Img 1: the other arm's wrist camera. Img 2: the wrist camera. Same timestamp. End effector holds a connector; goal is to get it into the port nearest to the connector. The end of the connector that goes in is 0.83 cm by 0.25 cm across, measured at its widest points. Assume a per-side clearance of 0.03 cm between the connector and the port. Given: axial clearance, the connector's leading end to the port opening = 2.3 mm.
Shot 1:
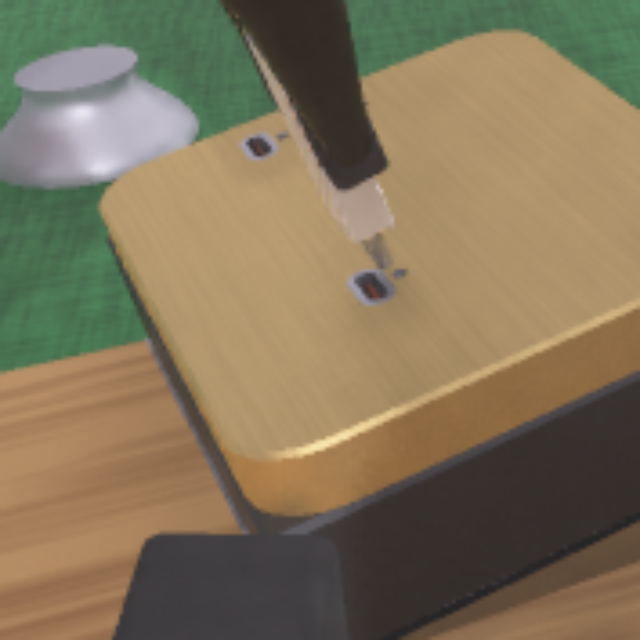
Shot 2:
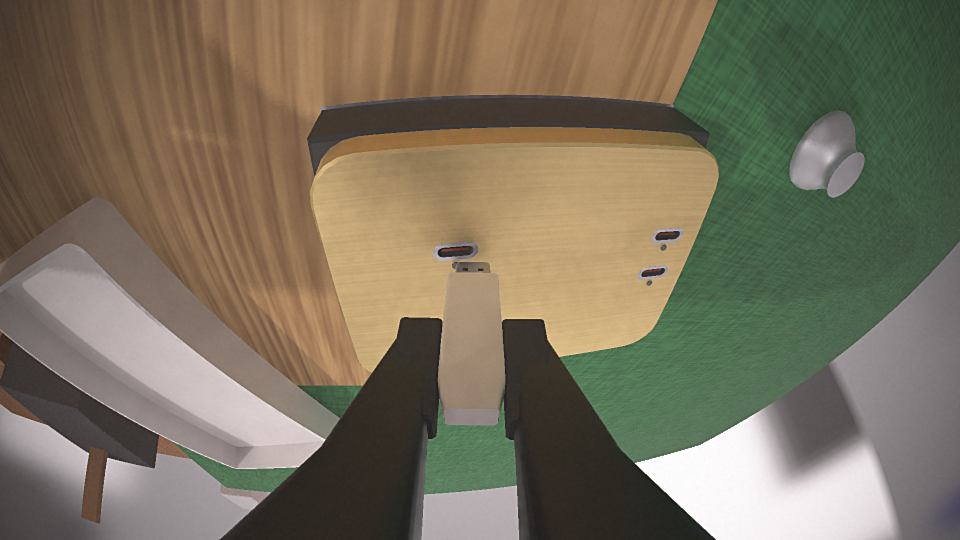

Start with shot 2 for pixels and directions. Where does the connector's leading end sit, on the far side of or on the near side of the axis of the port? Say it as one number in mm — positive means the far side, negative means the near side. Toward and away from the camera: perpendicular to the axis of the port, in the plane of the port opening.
3.7

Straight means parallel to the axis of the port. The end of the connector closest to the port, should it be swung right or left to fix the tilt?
It should be swung left.

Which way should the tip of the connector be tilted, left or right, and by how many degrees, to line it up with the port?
Left, 8 degrees

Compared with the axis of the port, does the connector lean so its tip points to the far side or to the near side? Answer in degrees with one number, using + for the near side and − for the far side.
-8
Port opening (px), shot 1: [371, 286]
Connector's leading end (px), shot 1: [378, 253]
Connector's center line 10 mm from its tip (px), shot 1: [353, 199]
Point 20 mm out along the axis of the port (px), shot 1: [327, 159]
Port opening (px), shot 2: [455, 251]
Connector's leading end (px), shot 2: [472, 265]
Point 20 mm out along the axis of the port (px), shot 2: [467, 313]
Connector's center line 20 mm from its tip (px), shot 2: [472, 322]
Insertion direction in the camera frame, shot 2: [-0.17, -0.66, 0.73]
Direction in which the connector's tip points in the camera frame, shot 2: [-0.01, -0.58, 0.81]
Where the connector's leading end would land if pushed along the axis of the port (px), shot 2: [471, 259]
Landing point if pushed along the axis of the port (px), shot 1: [382, 267]
